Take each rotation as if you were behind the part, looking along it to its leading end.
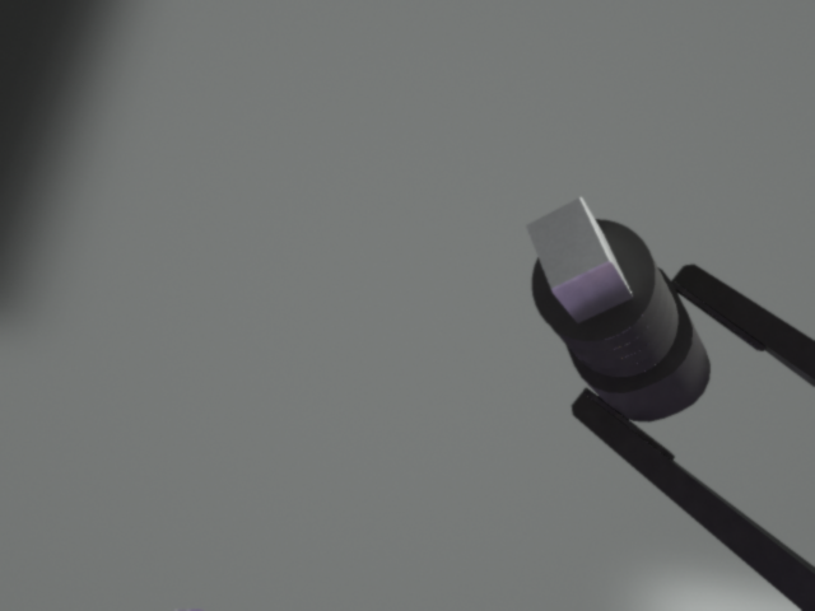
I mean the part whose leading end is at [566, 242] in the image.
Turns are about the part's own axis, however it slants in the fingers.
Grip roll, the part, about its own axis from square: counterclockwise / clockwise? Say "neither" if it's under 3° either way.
counterclockwise
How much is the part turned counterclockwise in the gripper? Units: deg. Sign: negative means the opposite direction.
27
